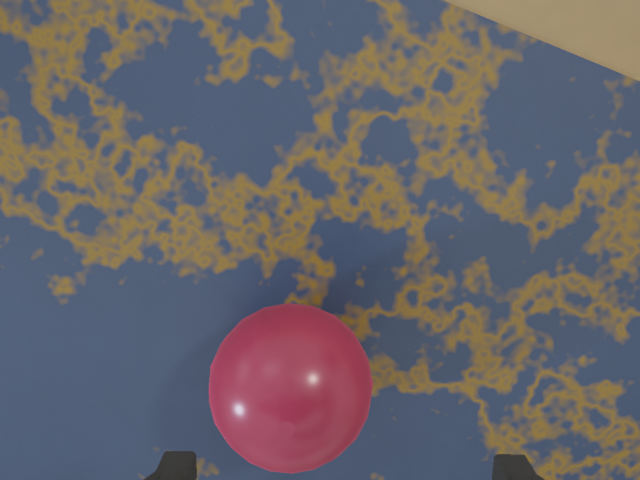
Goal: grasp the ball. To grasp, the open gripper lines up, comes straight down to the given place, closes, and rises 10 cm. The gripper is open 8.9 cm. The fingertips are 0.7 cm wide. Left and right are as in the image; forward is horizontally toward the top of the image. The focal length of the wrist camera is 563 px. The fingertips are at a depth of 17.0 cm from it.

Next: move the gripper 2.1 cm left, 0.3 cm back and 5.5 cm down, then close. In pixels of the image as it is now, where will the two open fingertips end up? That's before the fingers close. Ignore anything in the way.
(174, 389) and (398, 391)

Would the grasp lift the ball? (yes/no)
yes

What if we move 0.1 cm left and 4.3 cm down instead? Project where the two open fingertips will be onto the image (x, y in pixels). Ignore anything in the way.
(219, 396) and (456, 398)

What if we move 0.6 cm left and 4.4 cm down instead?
(204, 394) and (440, 396)
